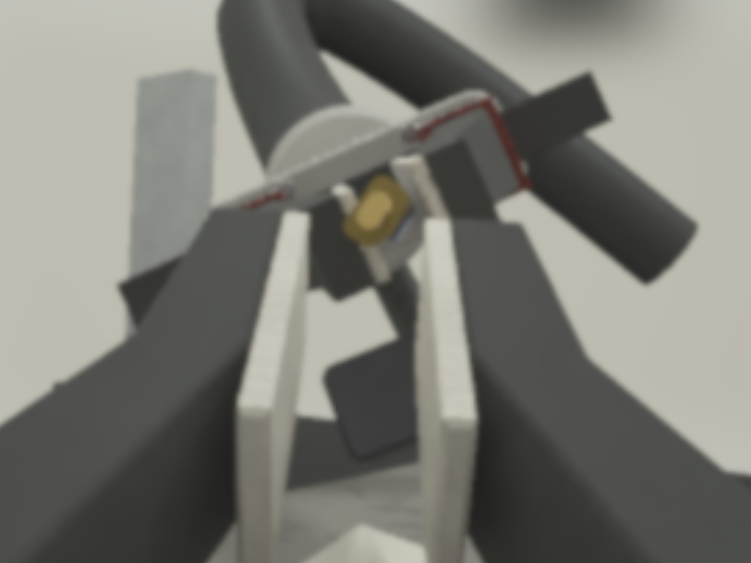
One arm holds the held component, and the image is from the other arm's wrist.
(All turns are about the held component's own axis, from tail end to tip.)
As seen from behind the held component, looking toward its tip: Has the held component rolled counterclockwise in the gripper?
No

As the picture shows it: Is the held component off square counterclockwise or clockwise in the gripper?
Counterclockwise

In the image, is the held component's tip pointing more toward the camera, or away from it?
Toward
